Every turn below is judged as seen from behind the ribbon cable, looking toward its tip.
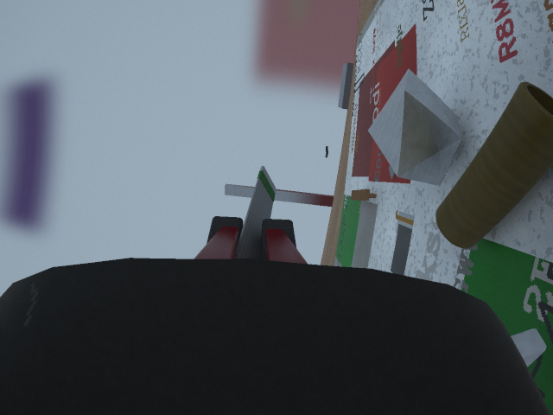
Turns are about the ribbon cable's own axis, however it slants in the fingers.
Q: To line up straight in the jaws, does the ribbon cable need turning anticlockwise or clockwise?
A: clockwise
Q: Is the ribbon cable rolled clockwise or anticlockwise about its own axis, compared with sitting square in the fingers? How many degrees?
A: anticlockwise, 31.3°
